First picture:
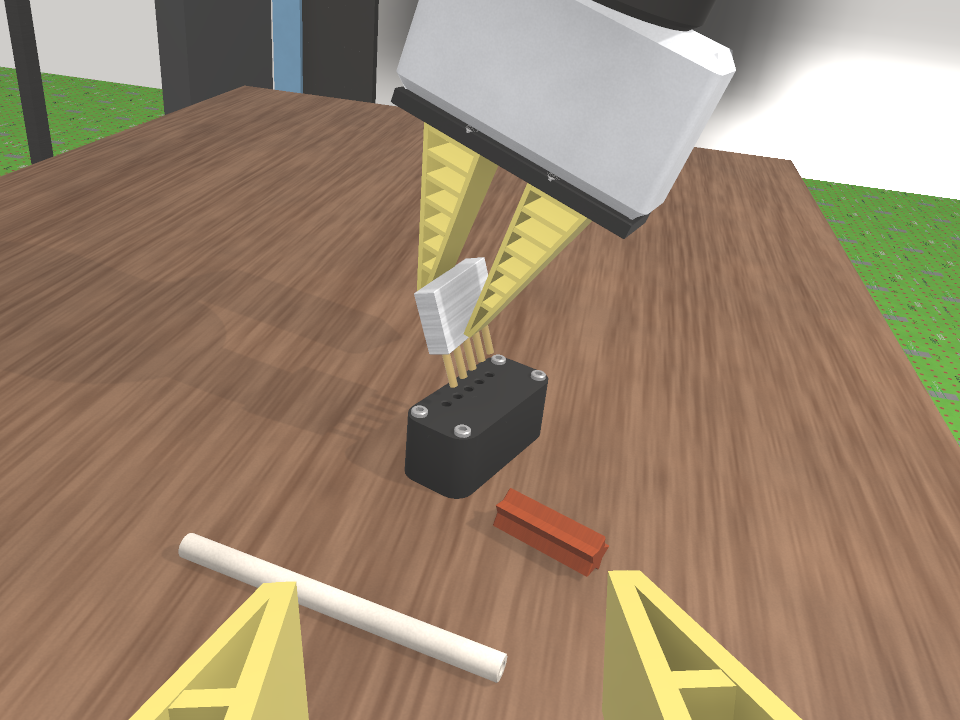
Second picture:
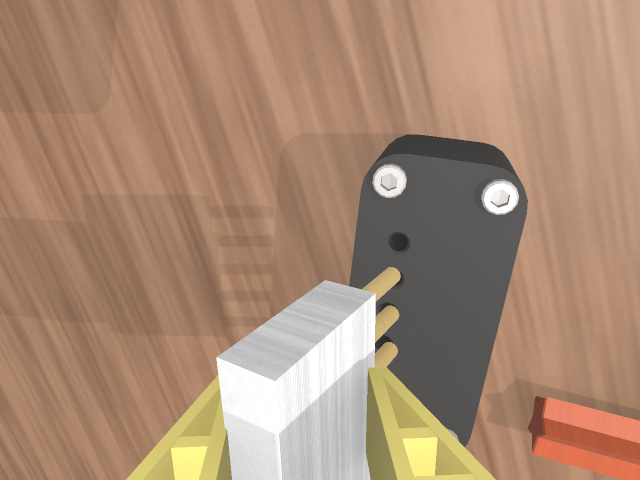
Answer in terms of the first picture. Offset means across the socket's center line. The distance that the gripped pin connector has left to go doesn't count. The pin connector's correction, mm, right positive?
-1.0 mm

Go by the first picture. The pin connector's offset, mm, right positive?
1.0 mm

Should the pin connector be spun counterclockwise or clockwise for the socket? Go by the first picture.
Clockwise

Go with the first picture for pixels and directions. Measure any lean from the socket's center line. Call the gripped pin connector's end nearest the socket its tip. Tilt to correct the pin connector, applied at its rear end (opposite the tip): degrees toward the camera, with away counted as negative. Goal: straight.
6°

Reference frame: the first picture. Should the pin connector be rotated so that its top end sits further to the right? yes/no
yes

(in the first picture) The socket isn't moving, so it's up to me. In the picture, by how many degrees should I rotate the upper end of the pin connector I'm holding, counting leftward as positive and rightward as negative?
-18°

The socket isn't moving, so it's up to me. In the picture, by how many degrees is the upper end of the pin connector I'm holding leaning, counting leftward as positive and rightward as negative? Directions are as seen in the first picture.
18°

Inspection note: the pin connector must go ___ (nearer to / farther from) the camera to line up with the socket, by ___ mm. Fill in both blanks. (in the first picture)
Farther from, 2.8 mm

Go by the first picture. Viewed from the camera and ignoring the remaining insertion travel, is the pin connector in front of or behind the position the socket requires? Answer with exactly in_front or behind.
in_front
